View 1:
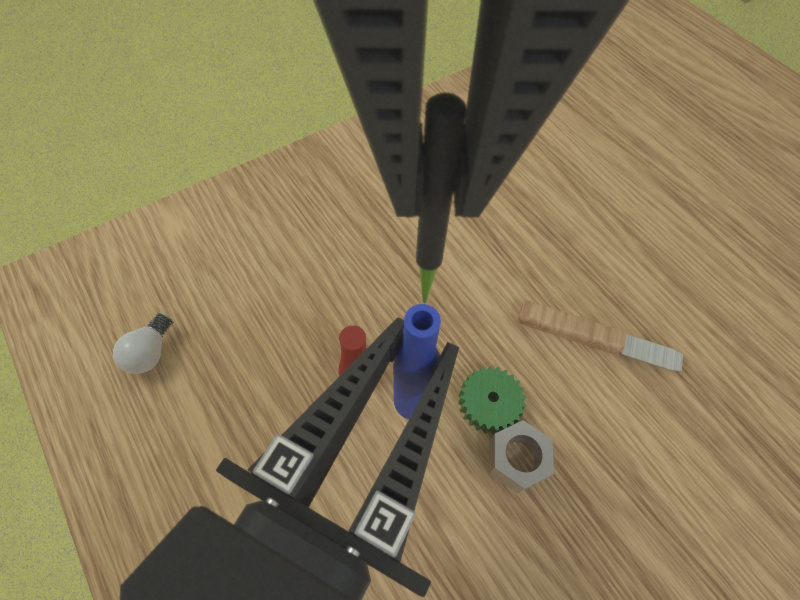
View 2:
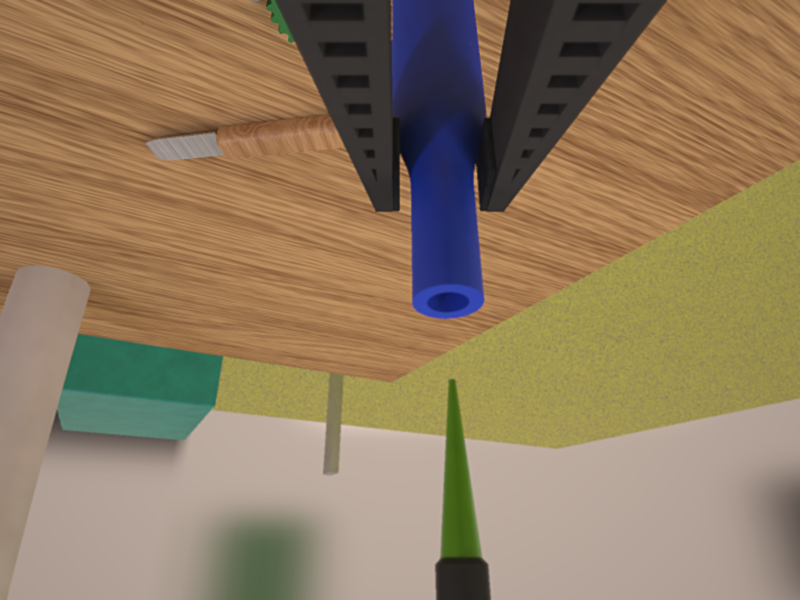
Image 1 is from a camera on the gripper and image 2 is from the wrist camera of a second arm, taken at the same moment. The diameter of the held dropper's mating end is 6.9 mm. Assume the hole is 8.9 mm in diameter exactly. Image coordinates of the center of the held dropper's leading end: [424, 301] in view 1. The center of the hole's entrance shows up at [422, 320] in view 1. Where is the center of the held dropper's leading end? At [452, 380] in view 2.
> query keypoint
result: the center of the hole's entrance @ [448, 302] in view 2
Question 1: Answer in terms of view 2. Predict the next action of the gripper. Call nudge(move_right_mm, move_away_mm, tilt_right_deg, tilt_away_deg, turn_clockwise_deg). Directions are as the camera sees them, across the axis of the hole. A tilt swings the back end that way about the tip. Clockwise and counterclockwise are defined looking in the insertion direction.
nudge(0.0, 0.0, 0, 0, 0)
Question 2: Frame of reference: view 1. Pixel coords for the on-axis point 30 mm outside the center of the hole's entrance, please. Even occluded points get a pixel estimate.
[426, 285]
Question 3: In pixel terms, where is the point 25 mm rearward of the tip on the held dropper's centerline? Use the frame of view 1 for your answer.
[428, 268]
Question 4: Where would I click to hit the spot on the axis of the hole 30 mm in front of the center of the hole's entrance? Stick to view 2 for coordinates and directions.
[455, 449]
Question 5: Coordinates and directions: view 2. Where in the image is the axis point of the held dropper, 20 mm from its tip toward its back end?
[457, 490]
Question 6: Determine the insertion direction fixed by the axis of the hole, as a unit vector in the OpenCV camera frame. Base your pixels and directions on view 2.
[0.00, -0.88, 0.48]
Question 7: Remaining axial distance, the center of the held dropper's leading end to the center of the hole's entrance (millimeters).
17.0 mm
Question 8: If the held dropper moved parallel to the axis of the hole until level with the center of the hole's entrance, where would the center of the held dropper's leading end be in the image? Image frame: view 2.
[448, 302]
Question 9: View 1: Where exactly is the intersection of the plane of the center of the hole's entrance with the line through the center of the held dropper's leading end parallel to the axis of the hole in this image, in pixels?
[422, 320]
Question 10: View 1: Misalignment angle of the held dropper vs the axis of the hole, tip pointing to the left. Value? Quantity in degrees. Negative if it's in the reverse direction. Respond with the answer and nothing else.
0.0
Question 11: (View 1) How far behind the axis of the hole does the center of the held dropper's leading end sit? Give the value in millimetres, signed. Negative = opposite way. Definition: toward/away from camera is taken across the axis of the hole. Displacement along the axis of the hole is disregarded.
0.0
